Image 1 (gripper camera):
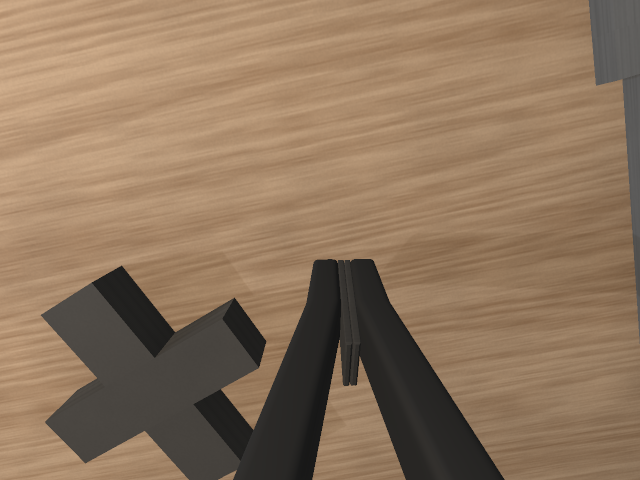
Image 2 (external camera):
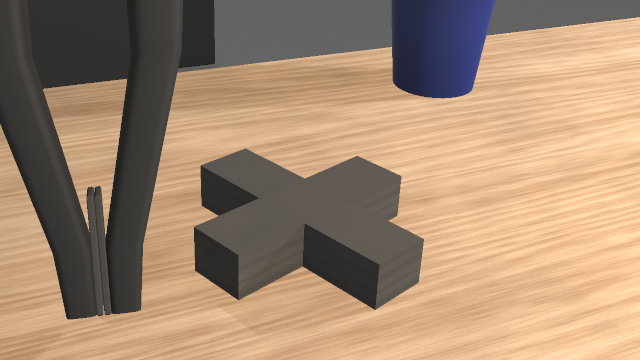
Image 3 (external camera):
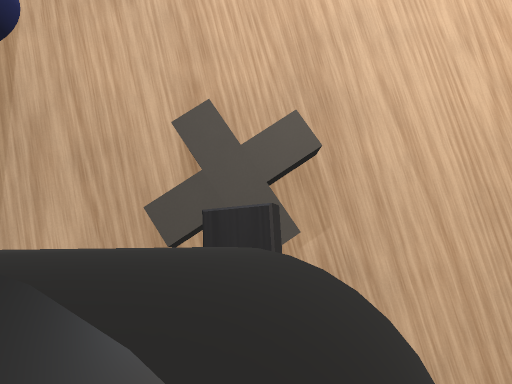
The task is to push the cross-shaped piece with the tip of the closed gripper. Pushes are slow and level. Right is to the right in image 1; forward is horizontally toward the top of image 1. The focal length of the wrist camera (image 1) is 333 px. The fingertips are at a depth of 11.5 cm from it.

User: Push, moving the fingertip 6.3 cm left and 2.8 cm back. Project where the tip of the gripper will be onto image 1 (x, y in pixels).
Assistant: (170, 352)

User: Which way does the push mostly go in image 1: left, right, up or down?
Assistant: left

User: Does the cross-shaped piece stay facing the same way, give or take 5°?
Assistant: No

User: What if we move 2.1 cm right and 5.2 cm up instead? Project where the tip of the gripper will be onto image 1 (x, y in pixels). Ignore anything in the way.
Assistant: (470, 379)

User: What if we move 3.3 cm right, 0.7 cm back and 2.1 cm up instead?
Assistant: (460, 330)

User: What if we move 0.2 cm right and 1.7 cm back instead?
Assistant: (347, 325)
